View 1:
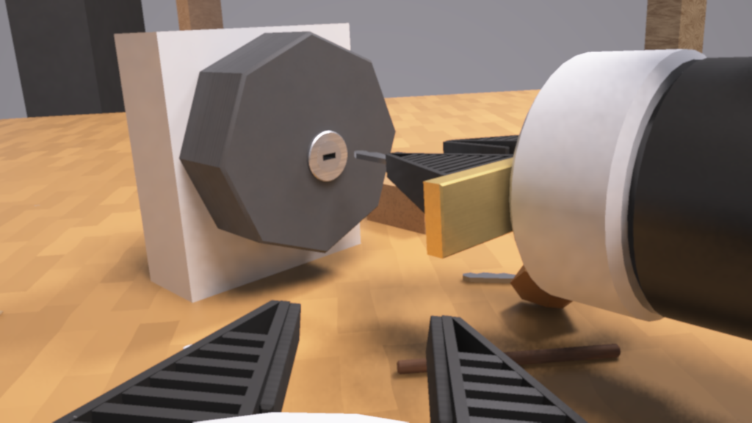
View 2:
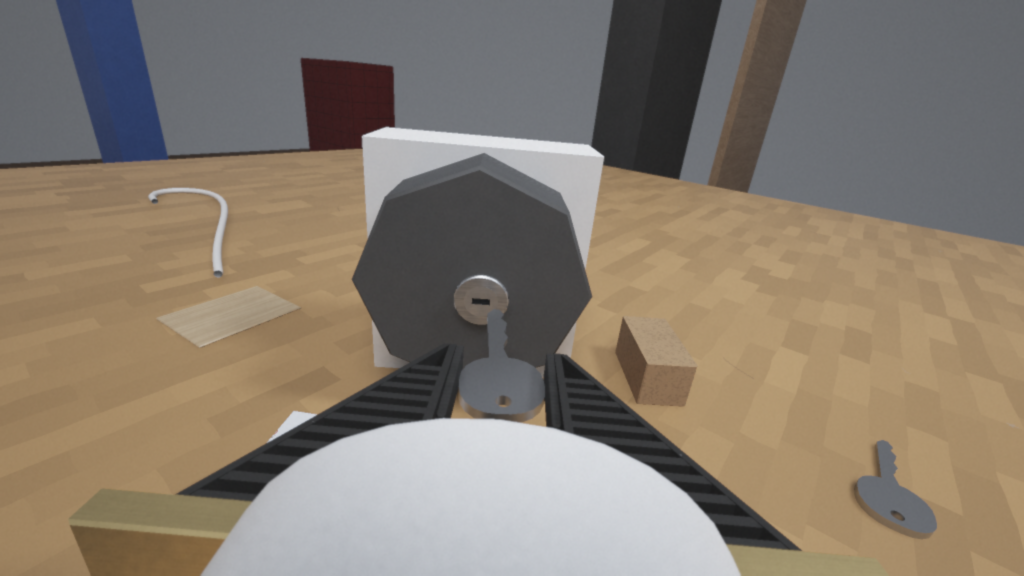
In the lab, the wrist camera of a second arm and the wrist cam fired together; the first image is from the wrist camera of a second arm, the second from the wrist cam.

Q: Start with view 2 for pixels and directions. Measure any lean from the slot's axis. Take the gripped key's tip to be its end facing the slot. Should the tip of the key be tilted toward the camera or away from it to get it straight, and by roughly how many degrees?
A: Away from the camera, 2°
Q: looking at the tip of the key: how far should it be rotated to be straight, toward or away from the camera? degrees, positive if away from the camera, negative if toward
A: +2°
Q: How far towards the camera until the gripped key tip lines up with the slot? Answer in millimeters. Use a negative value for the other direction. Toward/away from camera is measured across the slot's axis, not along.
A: -1.4
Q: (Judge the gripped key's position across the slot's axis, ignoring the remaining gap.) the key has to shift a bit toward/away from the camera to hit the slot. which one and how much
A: away, 1.4 mm
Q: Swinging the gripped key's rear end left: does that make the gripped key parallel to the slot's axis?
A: Yes
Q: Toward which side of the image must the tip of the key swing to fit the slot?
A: Right
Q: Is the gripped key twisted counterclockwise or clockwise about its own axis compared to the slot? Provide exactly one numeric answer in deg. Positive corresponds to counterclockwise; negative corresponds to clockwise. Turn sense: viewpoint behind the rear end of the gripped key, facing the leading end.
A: 0
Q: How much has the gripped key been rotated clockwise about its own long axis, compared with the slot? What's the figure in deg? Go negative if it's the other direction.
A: 0
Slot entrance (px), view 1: [329, 156]
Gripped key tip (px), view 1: [355, 153]
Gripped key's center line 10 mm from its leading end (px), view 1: [375, 157]
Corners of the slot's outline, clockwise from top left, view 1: [322, 154], [335, 152], [335, 158], [322, 161]
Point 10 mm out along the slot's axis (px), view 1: [346, 159]
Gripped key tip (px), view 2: [496, 311]
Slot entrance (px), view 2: [480, 301]
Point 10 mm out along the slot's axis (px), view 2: [479, 315]
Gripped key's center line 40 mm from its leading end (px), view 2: [501, 391]
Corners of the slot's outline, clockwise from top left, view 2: [471, 298], [490, 299], [489, 305], [471, 304]
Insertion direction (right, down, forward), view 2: [-0.01, -0.41, 0.91]
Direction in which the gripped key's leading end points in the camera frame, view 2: [-0.07, -0.46, 0.89]
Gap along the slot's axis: 9.3 mm
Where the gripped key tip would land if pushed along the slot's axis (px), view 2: [496, 299]
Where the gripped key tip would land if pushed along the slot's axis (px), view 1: [339, 150]
